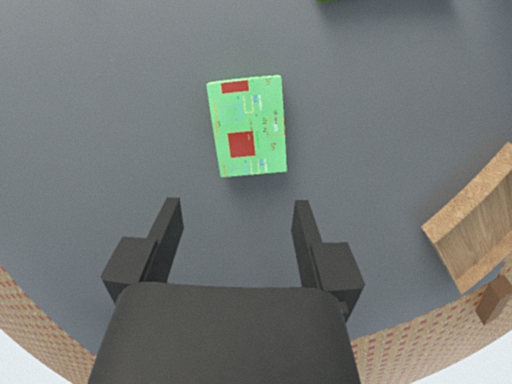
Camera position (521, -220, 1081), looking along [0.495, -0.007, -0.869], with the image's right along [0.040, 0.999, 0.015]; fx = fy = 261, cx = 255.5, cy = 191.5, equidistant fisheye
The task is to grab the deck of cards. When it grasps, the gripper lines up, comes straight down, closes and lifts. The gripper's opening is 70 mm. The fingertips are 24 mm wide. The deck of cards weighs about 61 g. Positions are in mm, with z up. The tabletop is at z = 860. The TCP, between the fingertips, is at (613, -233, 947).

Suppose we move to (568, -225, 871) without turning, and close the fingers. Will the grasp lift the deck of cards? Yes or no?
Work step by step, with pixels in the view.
Open fingertips: (205, 113) and (290, 115)
Their height above the table: 11 mm
Way in: clear.
The fingers overlap it by 6 mm from their tips.
Width at the pads: 60 mm
Once gripped, the pads press on it about 5° from head-on.
Weight: about 61 g
Center of mass: (248, 126), 12 mm horizontally from the middle of where it's gripped
The pads can hold that.
Answer: Yes

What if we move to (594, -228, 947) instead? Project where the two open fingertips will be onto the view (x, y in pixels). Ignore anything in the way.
(184, 186) and (301, 188)

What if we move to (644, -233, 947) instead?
(191, 248) and (290, 251)
